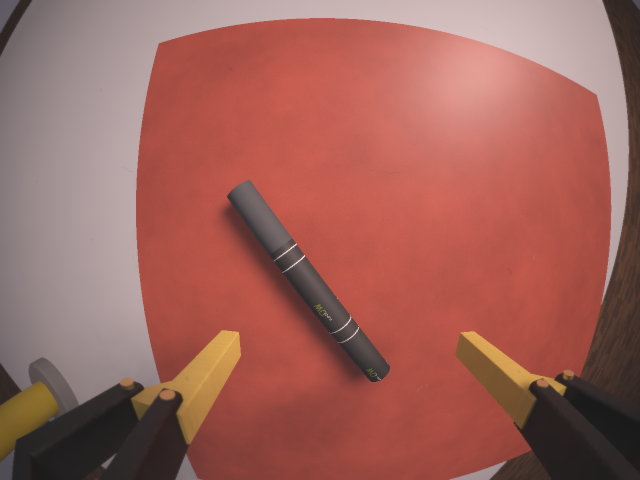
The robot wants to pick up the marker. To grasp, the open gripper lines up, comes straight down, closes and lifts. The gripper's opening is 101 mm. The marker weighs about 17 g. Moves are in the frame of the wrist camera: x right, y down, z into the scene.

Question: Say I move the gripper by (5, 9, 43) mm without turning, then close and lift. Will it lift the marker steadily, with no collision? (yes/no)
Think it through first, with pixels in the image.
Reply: Open fingertips: (269, 331) and (431, 332)
Their height above the table: 6 mm
Way in: clear.
The fingers overlap it by 10 mm from their tips.
Width at the pads: 29 mm
Once gripped, the pads press on it head-on.
Weight: about 17 g
Center of mass: (312, 289), 36 mm horizontally from the middle of where it's gripped
The pads can hold that.
Answer: yes
